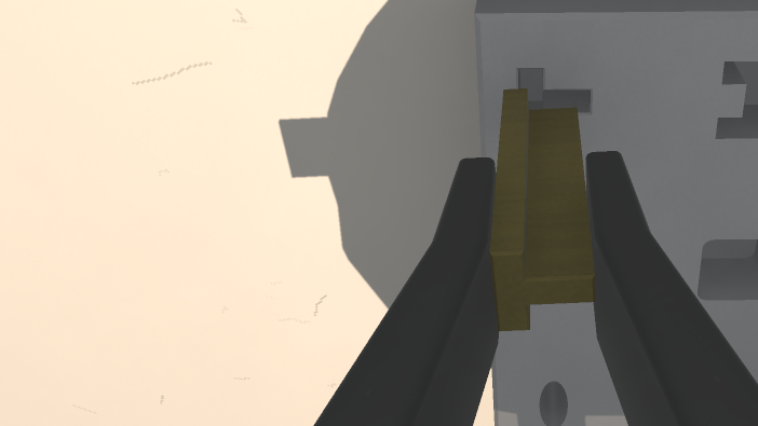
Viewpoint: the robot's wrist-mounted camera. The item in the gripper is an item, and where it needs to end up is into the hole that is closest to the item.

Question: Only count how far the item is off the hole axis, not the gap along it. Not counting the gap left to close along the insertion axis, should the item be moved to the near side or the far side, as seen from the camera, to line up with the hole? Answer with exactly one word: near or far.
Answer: near
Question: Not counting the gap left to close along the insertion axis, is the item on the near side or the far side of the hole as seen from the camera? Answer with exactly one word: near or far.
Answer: far
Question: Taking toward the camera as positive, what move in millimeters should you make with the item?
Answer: 2.1 mm
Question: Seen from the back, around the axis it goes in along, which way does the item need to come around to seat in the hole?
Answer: Clockwise
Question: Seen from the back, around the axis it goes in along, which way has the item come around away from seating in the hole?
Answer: Counterclockwise
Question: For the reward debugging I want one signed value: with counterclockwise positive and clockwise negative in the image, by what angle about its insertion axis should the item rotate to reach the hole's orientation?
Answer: -3°
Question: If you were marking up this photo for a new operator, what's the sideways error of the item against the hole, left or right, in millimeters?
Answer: Left, 2.7 mm
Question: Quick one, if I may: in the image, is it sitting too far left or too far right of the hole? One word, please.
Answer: left
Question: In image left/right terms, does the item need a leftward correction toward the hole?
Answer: No
